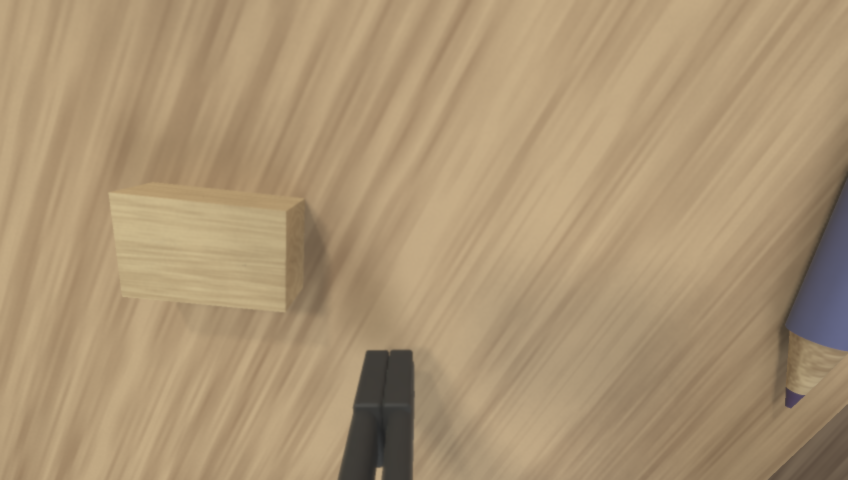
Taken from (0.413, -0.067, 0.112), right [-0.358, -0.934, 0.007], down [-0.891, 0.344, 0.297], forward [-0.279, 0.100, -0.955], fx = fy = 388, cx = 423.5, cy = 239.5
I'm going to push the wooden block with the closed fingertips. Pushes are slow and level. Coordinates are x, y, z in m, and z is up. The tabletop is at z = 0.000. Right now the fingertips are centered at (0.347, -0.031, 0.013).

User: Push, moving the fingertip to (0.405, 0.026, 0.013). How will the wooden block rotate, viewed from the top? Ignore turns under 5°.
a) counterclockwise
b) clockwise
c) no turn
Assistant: b

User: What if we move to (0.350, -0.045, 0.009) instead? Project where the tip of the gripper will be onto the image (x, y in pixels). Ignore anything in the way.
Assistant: (429, 348)

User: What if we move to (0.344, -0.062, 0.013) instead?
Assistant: (488, 353)
